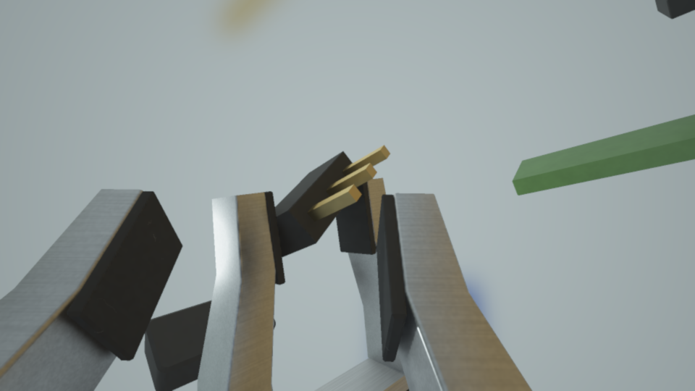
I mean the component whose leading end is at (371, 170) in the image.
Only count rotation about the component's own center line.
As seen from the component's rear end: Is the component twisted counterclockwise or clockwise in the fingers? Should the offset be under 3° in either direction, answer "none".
Clockwise
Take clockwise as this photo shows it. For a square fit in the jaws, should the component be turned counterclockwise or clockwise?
Clockwise
